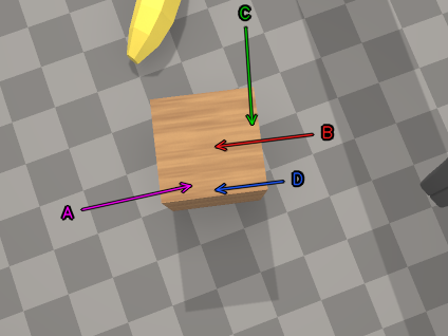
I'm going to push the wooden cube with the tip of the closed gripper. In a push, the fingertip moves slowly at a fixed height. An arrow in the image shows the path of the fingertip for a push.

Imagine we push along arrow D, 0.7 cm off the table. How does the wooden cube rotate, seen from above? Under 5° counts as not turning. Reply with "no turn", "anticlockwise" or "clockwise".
clockwise

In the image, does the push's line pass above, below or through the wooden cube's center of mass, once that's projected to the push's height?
Below it

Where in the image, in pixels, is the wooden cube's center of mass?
[209, 154]

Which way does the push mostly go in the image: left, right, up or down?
left

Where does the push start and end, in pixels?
From [283, 181] to [216, 189]
